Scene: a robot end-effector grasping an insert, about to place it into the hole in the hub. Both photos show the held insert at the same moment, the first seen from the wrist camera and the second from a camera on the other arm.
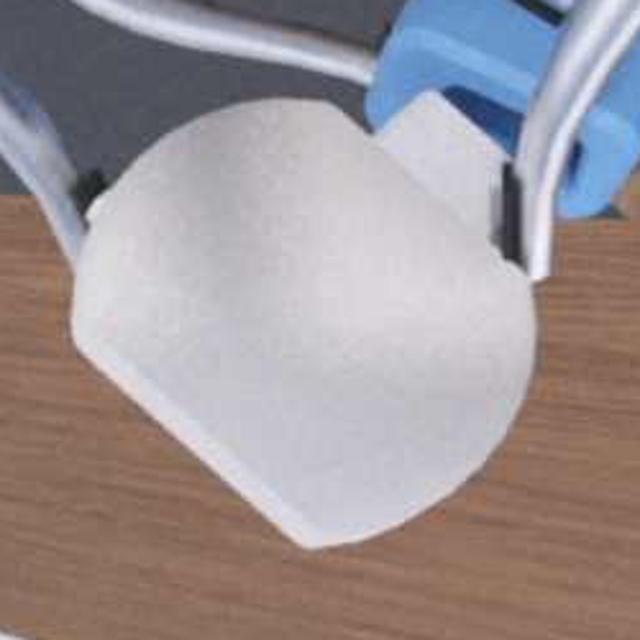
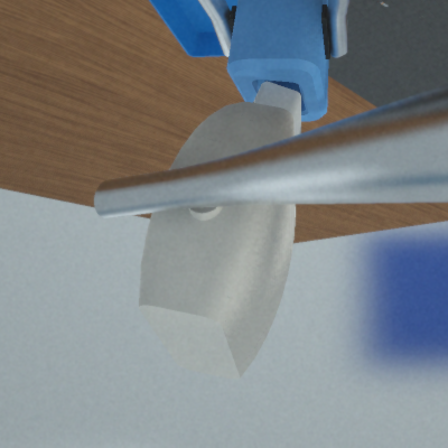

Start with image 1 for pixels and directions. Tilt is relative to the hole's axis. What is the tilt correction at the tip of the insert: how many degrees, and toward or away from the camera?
8° away from the camera
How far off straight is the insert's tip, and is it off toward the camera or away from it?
8°, toward the camera
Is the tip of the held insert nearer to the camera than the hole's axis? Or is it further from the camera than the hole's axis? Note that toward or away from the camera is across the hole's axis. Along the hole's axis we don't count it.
Nearer
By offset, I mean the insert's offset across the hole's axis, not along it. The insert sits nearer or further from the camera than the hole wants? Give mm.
Nearer, 1.6 mm.
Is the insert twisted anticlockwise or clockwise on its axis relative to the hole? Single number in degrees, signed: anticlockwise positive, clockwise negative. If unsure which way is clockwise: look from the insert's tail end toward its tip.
-4
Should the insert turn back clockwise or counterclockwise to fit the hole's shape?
counterclockwise
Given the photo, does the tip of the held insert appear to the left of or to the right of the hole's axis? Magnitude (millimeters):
Left, 3.8 mm
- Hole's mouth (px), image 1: (504, 140)
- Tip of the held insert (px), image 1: (473, 151)
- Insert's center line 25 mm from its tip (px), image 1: (367, 259)
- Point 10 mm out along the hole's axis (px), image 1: (488, 185)
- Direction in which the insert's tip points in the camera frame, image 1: [0.58, -0.65, 0.49]
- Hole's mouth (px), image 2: (282, 100)
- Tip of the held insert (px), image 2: (283, 113)
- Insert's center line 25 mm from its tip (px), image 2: (254, 191)
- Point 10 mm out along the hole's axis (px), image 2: (280, 132)
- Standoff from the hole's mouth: 5.9 mm
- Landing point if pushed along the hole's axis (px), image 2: (284, 94)
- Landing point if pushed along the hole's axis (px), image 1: (483, 125)
